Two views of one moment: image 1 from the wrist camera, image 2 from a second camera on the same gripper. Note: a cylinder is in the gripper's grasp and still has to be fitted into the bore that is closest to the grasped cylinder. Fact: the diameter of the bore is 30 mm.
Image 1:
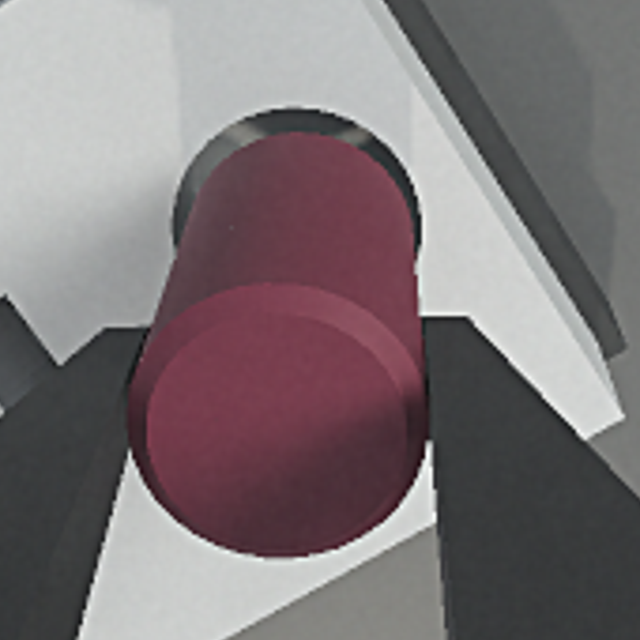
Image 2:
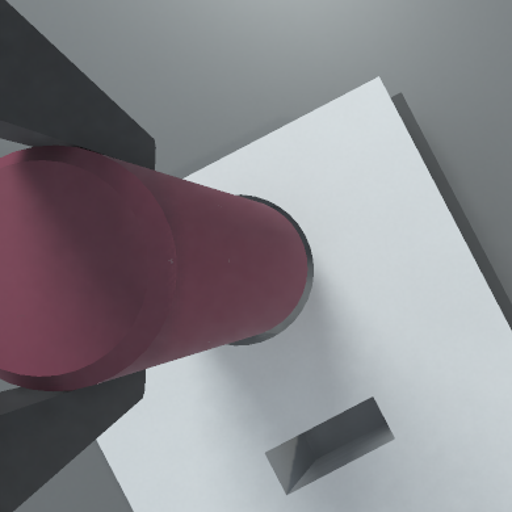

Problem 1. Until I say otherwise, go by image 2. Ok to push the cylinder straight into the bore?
Yes. It's lined up and straight, so slide it straight in.
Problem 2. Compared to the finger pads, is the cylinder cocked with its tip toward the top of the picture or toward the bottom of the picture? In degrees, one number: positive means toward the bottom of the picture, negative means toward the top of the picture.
0
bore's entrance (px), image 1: [296, 230]
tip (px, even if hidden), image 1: [300, 237]
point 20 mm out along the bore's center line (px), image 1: [289, 287]
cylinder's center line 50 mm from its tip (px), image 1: [279, 410]
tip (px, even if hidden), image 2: [242, 268]
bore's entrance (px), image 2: [238, 270]
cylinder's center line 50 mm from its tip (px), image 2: [73, 268]
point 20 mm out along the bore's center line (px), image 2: [190, 270]
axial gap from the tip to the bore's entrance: 0.1 mm
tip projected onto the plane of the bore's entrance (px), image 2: [242, 268]
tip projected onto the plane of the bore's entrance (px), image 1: [300, 236]
